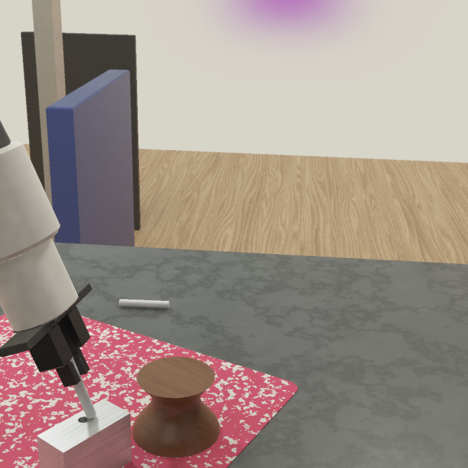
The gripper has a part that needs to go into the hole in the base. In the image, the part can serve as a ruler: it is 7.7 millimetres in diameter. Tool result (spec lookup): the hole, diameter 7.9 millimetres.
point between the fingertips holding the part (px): [77, 378]
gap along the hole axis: 0.11 cm
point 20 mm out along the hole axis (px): [82, 396]
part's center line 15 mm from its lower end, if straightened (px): [90, 398]
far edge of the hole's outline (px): [83, 416]
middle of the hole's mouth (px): [83, 419]

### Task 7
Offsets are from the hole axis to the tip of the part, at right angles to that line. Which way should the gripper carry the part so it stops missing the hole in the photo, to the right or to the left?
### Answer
It should carry it to the left.

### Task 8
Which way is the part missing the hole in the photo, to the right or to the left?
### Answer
It's missing it to the right.
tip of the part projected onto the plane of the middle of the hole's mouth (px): [91, 416]

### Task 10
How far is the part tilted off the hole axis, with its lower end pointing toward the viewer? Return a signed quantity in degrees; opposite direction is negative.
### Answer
-2

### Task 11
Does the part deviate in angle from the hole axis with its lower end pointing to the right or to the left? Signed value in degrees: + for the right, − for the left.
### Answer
16
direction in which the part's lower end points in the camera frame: [0.25, 0.87, 0.42]

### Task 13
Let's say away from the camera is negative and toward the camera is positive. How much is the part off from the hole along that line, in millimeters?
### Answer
-2.7 mm

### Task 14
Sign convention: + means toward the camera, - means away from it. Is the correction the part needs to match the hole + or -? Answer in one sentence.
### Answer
The correction is +.
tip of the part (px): [91, 415]
